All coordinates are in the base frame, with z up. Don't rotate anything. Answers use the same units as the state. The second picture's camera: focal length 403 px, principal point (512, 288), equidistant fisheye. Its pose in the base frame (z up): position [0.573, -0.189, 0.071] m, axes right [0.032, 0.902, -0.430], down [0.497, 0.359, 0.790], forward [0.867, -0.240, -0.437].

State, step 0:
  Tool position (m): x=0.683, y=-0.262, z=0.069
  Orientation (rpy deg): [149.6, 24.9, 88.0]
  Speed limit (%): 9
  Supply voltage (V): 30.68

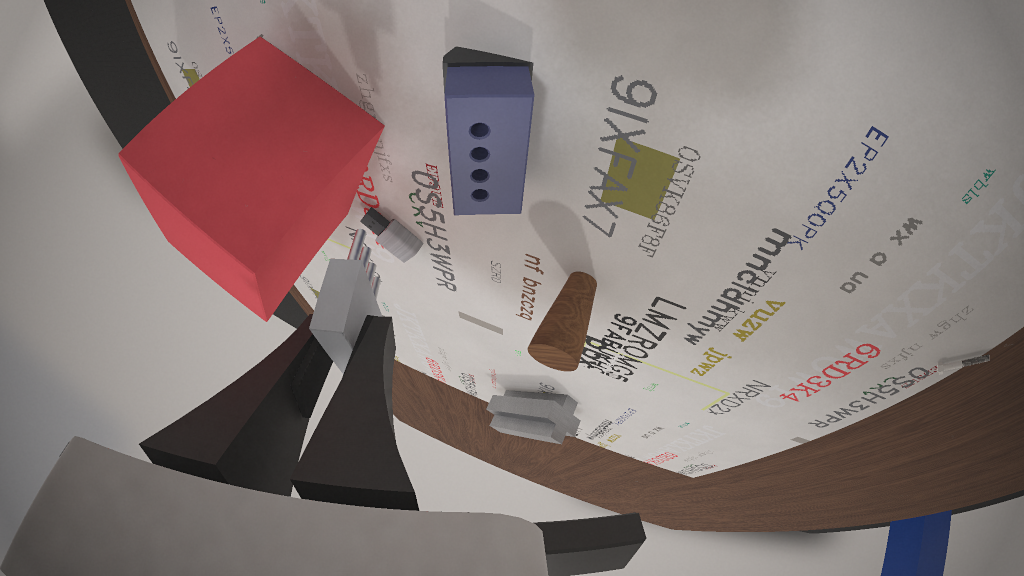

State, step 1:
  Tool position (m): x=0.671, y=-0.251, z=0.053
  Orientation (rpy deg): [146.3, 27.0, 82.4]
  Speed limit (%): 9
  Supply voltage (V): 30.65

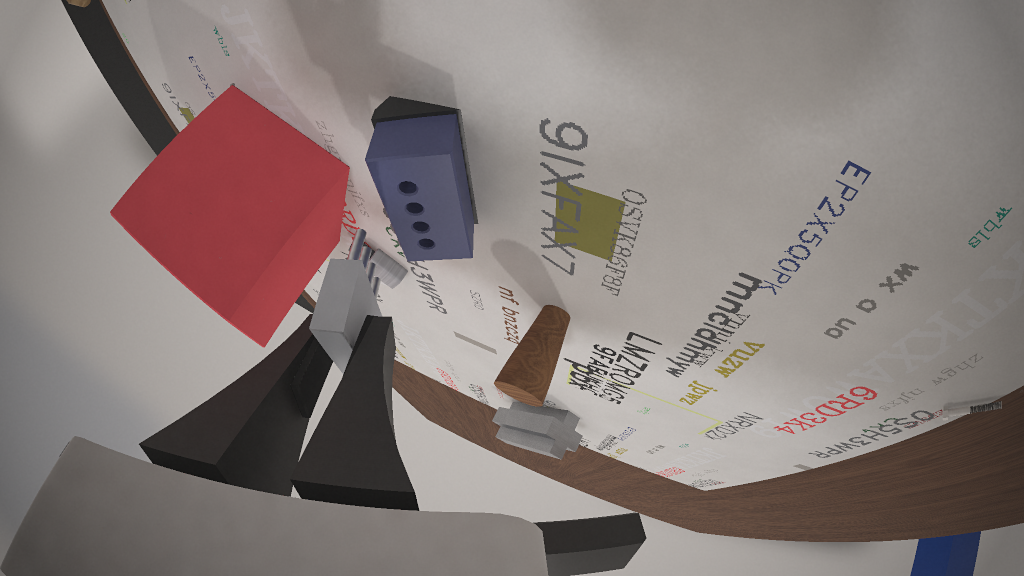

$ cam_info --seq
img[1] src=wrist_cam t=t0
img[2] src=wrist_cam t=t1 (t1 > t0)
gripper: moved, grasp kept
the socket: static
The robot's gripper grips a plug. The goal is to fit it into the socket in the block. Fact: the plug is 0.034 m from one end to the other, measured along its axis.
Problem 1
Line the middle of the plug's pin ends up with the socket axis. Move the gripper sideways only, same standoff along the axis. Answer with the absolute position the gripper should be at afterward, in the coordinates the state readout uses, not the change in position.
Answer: x=0.657, y=-0.234, z=0.044
